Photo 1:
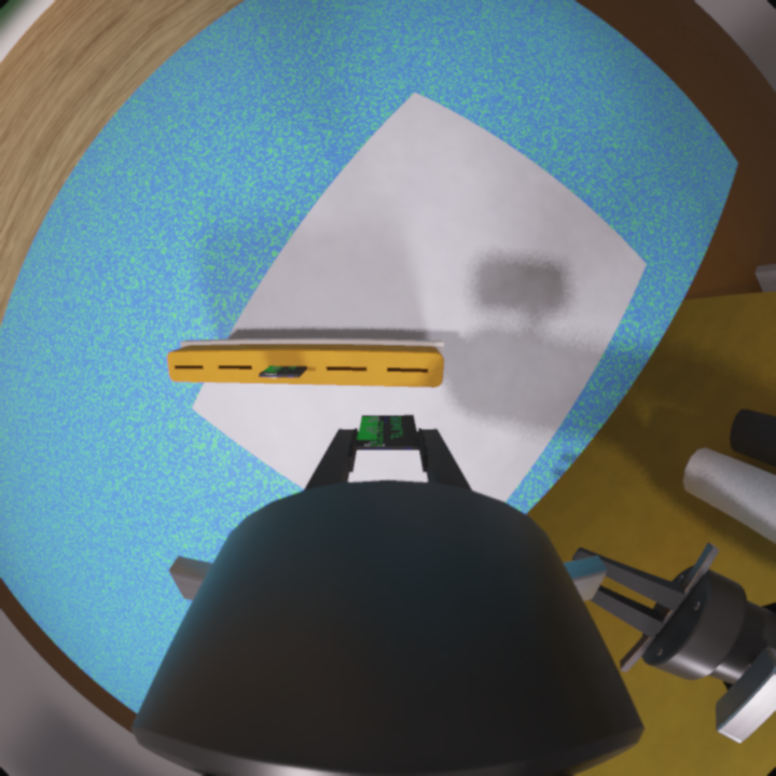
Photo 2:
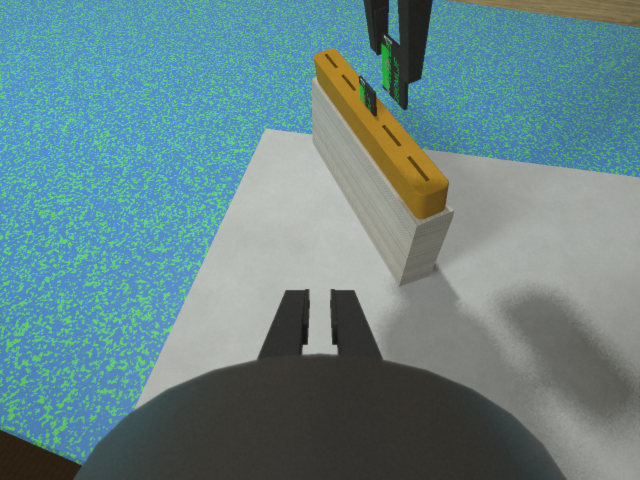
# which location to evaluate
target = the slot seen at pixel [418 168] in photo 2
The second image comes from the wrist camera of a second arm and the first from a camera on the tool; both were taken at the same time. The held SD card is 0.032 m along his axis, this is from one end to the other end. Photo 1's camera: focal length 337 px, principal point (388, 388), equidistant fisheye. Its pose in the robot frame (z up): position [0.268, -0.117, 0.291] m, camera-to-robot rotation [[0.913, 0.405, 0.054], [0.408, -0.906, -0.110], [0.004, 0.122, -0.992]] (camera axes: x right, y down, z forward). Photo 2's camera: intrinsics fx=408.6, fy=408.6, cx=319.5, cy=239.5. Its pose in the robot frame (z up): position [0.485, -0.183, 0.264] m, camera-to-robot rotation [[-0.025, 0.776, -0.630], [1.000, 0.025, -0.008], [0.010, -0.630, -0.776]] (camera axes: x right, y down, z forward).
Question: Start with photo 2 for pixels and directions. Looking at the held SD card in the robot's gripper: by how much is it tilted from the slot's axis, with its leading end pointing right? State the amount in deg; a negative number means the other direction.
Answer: 0

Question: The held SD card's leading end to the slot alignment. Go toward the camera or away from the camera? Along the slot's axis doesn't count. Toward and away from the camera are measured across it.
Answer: Toward

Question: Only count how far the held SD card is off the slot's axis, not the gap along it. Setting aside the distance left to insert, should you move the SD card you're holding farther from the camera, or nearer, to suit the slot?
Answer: Nearer

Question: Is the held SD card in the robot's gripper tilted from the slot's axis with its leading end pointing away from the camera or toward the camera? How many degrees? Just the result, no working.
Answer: 0°
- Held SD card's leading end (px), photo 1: (387, 416)
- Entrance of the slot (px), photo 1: (407, 370)
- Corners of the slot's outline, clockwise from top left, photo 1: (387, 367), (428, 368), (428, 372), (386, 371)
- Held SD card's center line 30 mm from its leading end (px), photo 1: (388, 446)
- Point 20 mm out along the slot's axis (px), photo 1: (409, 378)
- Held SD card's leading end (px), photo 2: (394, 98)
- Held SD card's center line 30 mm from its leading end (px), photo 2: (394, 46)
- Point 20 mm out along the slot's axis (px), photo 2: (419, 144)
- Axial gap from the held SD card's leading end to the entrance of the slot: 48.9 mm
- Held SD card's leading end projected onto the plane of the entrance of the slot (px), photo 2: (394, 163)
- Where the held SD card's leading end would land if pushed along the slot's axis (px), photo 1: (387, 386)
